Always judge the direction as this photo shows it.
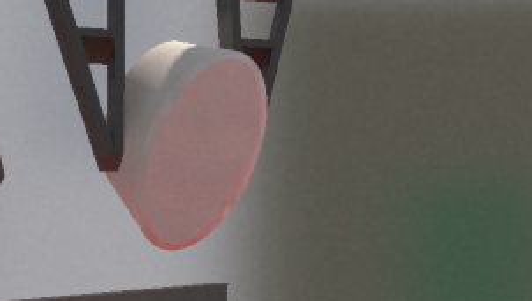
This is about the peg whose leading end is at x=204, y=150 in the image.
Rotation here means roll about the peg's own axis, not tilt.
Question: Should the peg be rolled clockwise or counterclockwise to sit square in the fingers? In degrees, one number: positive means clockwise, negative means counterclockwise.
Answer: -18
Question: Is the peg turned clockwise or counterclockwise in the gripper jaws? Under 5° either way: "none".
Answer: clockwise
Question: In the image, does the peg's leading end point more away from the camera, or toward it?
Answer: toward
